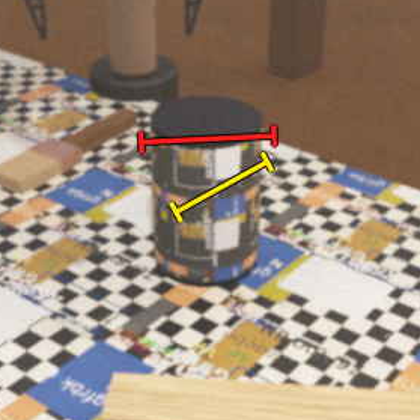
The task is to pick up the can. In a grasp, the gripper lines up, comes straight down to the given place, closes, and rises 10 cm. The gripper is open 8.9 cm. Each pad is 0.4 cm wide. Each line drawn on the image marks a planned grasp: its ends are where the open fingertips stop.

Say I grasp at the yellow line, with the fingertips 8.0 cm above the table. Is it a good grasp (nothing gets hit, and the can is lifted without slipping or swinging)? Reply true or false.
false
